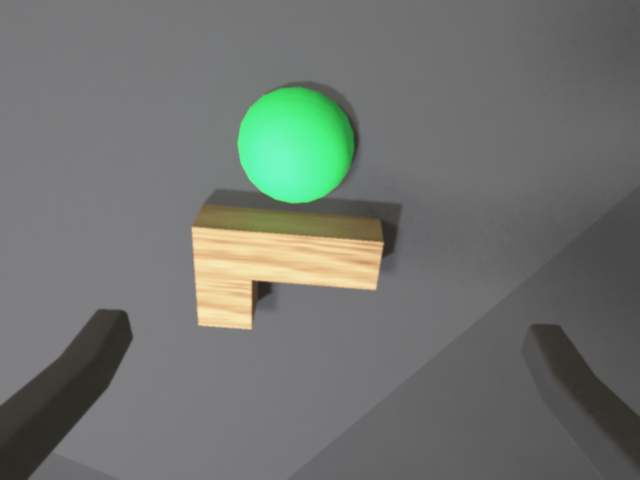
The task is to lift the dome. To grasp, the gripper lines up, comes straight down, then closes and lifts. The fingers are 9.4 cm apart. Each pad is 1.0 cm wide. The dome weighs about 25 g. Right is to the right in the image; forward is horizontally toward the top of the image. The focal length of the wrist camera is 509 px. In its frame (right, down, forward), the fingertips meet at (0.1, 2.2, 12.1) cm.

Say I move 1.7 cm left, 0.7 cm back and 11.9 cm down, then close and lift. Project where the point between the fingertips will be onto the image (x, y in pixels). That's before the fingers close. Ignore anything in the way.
(294, 159)

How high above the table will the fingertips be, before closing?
1.8 cm

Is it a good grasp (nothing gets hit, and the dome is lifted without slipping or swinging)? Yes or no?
No
